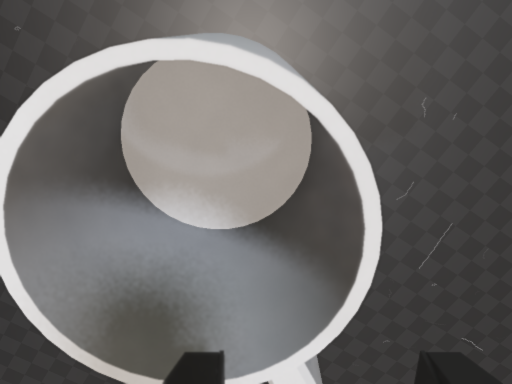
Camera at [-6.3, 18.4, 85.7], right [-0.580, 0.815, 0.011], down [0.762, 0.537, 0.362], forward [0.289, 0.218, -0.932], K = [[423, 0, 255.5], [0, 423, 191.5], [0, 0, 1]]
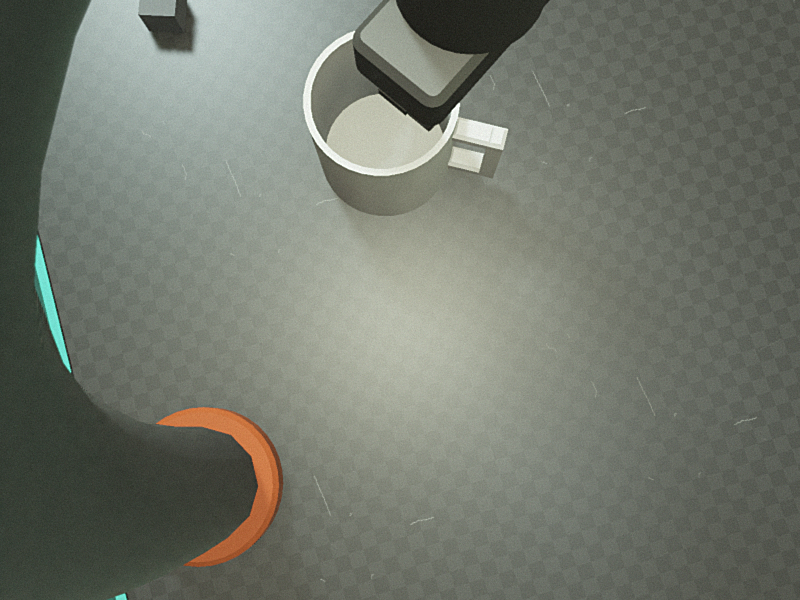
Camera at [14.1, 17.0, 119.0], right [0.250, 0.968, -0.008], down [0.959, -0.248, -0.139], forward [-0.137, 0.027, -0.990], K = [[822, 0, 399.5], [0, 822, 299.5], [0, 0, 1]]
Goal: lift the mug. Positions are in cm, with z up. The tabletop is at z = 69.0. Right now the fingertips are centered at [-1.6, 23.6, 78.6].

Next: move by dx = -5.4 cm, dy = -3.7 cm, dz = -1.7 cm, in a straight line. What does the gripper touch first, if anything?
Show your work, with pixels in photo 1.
Path of the gripper's tip: [320, 372] to [331, 44]
Height above the table: 9.6 cm to 7.9 cm
After 5.8 cm, a finger hits the mug at [217, 62].
Answer: The mug
